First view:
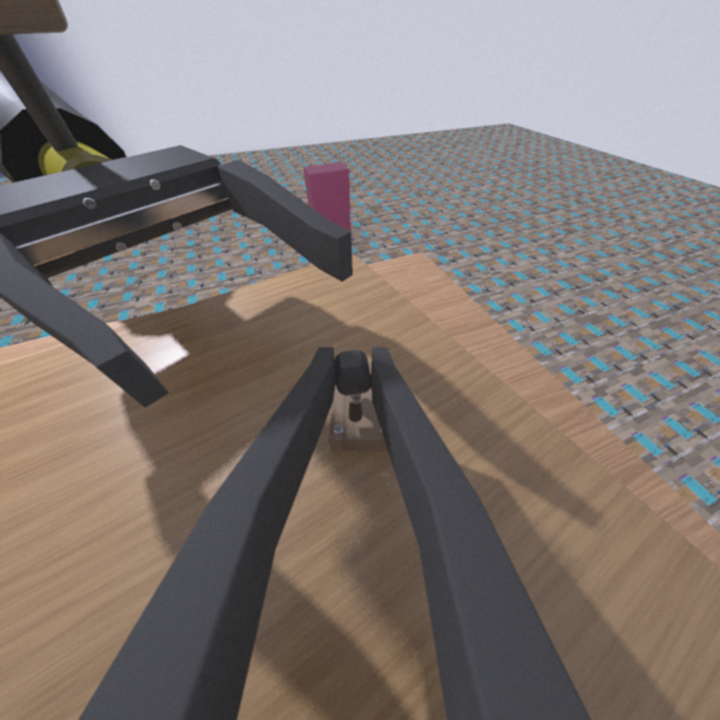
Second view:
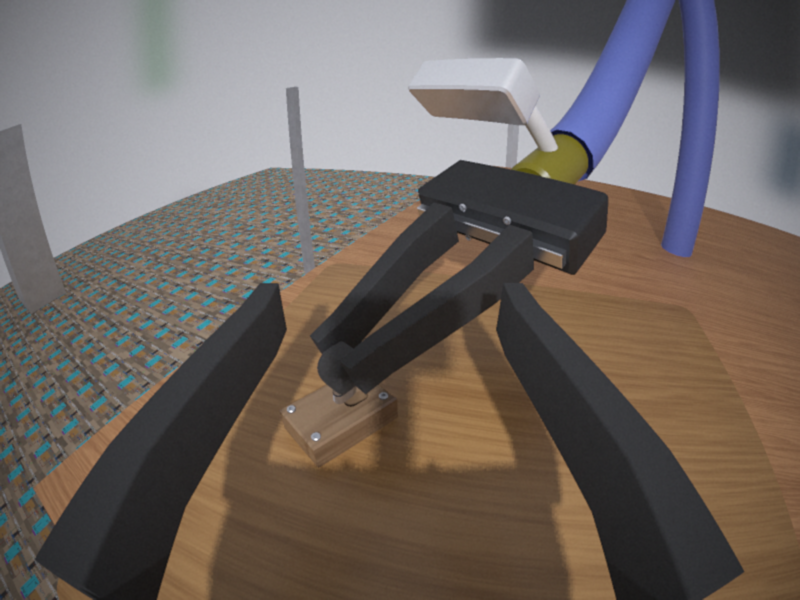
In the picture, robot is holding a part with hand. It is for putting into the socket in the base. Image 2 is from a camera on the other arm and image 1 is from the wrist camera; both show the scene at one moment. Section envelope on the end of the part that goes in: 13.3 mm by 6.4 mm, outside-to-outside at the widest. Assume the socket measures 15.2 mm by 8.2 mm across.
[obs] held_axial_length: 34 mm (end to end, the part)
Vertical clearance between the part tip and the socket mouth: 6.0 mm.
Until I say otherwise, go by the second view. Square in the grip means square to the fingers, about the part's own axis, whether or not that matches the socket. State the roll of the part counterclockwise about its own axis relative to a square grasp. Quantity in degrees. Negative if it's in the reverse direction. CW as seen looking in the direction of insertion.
+7
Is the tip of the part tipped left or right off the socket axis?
Left
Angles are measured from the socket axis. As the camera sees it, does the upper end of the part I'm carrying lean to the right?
Yes
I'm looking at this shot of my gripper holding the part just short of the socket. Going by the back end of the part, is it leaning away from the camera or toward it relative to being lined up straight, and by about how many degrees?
Toward the camera, 4°
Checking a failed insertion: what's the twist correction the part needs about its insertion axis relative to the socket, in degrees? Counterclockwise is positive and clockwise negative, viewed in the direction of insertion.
-7°
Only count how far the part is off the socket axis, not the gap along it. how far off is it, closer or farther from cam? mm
closer, 4 mm
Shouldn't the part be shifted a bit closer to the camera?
No
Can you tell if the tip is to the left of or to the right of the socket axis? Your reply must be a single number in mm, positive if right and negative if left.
-6
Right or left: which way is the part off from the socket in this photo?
It's off to the left.
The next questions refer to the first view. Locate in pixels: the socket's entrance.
(355, 410)
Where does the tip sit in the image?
(355, 394)
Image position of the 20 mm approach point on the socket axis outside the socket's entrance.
(355, 392)
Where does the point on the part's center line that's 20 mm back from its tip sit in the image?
(352, 375)
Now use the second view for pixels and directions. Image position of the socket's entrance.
(356, 398)
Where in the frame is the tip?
(344, 396)
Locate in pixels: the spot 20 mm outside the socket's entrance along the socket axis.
(352, 372)
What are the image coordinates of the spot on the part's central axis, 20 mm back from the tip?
(341, 370)
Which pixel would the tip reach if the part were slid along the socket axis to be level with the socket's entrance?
(345, 404)
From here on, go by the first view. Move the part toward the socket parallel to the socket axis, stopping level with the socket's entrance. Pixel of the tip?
(356, 400)
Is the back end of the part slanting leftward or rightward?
It slants leftward.
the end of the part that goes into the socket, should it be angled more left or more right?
left
